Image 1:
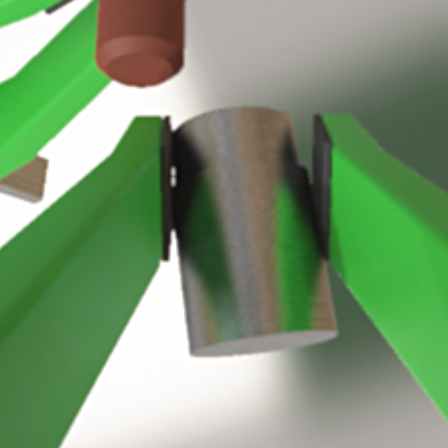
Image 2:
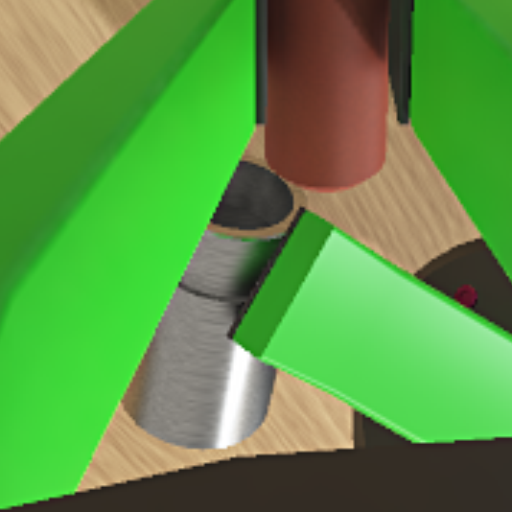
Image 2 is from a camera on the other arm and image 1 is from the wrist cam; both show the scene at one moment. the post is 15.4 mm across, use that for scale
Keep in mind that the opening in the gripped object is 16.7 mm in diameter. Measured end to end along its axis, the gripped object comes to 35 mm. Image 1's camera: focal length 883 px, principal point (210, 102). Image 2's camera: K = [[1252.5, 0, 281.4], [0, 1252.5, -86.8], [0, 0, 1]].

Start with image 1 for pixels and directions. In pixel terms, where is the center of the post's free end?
(139, 71)
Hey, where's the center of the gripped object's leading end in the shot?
(230, 129)
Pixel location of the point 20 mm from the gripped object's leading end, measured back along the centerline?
(248, 247)
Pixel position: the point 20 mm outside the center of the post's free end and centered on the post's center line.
(135, 177)
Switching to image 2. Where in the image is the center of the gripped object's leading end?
(234, 192)
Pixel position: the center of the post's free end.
(324, 166)
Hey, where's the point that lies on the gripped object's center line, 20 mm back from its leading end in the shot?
(210, 308)
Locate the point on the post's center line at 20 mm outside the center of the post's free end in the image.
(322, 294)
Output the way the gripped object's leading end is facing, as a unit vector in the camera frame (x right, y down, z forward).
[0.18, -0.91, -0.36]
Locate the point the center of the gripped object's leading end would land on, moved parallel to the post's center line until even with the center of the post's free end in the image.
(233, 125)
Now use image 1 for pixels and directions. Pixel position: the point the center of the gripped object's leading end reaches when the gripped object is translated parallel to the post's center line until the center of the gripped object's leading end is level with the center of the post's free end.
(229, 75)
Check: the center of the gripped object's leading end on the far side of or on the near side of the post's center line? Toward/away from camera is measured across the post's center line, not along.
far side
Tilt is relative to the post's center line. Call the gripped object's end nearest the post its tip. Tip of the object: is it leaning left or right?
Left.
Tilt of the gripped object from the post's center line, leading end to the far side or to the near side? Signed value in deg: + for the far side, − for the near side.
-8
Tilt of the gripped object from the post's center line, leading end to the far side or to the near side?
near side
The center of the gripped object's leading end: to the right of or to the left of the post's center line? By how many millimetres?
15.4 mm right
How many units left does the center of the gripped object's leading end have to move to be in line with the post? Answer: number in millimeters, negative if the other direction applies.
15.4
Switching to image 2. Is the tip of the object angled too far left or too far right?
Too far right
